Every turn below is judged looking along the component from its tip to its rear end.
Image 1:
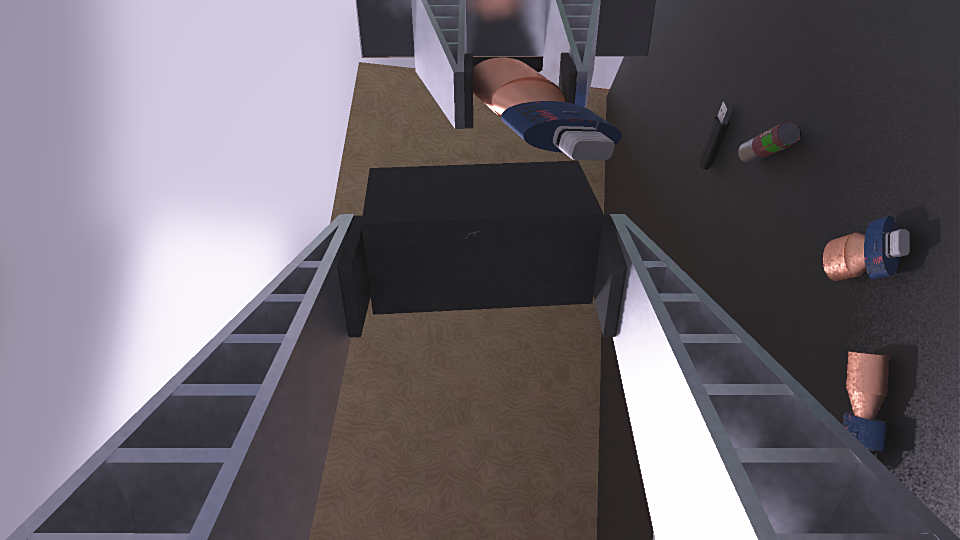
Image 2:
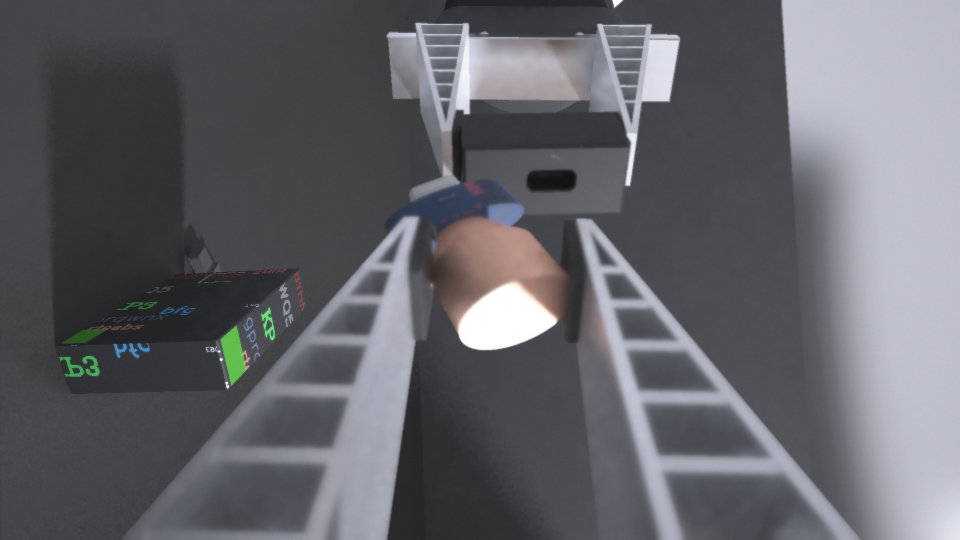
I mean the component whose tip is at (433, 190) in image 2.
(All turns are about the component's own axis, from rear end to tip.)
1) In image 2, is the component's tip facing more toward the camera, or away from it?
Away

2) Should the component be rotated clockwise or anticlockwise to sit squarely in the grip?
Anticlockwise

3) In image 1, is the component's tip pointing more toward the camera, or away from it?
Toward
